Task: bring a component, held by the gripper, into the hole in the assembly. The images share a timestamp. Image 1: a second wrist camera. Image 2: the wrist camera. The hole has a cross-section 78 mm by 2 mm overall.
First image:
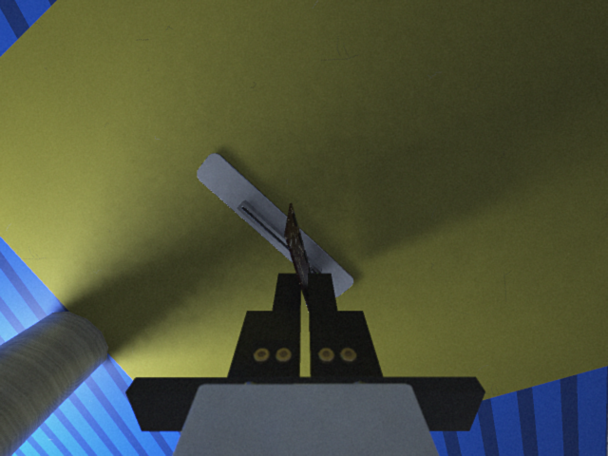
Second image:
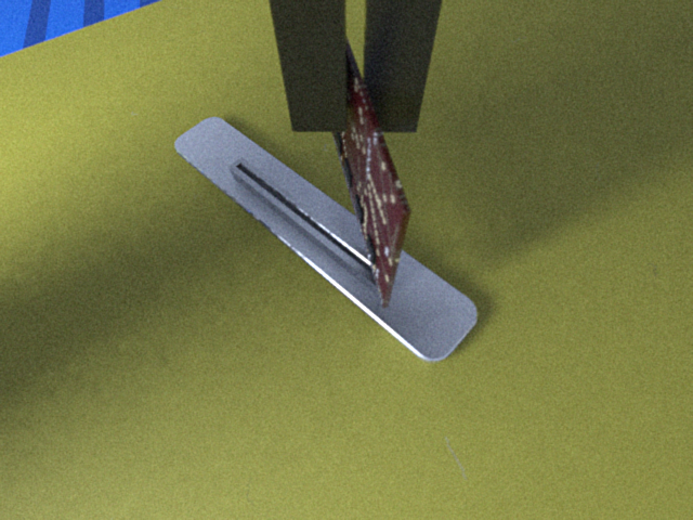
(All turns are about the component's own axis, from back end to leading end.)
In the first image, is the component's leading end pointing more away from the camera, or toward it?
away
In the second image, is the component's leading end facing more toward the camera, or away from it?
away
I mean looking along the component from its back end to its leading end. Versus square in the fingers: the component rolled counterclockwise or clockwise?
counterclockwise
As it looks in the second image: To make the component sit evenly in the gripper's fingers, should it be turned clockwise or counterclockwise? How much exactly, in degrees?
14 degrees clockwise
